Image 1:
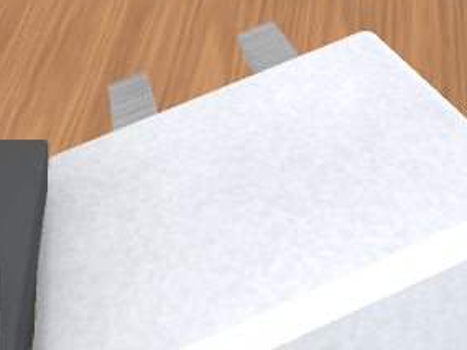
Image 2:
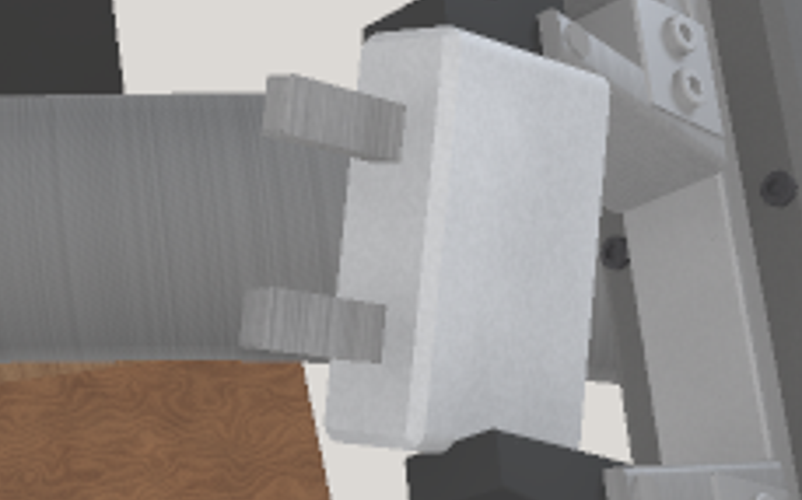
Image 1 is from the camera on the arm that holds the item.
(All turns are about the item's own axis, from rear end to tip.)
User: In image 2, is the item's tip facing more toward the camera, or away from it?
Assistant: Toward

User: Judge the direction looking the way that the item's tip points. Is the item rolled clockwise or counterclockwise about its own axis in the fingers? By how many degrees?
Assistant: 20° counterclockwise

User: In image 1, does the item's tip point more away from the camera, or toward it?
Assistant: Away

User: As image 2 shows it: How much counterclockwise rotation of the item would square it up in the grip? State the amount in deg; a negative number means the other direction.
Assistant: 20
